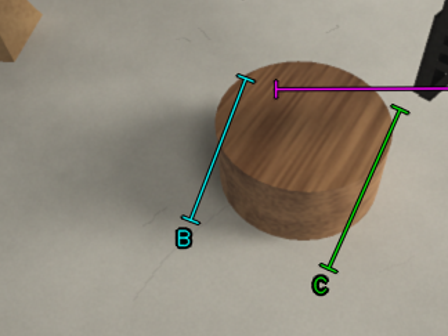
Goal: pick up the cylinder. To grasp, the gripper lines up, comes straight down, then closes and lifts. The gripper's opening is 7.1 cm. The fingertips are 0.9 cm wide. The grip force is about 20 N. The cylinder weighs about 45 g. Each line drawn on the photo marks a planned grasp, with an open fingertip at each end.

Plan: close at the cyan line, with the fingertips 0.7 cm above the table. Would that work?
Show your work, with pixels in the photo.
Open fingertips: (190, 220) and (245, 78)
Way in: clear.
The fingers overlap it by 2.1 cm from their tips.
They meet a corner or a slope.
That's too steep for friction to hold.
Answer: No.
